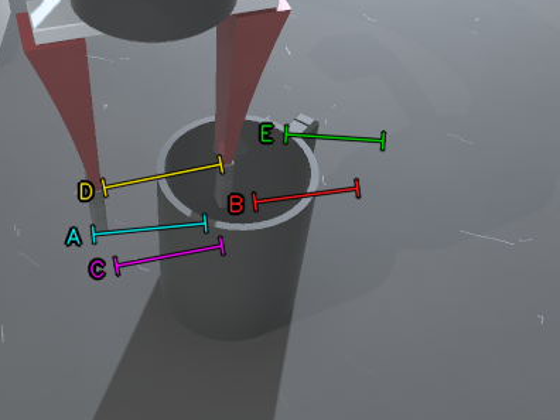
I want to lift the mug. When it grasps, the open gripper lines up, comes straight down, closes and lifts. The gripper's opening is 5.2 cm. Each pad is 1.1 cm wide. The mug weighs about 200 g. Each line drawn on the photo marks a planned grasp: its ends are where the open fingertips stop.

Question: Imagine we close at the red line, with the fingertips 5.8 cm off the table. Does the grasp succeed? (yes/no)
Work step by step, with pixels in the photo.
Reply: Open fingertips: [255, 202] and [357, 188]
Way in: clear.
The fingers overlap it by 2.9 cm from their tips.
Width at the pads: 0.5 cm
Once gripped, the pads press on it head-on.
Weight: about 200 g
Center of mass: [239, 229], 3.0 cm horizontally from the middle of where it's gripped
The pads can hold that.
Answer: yes
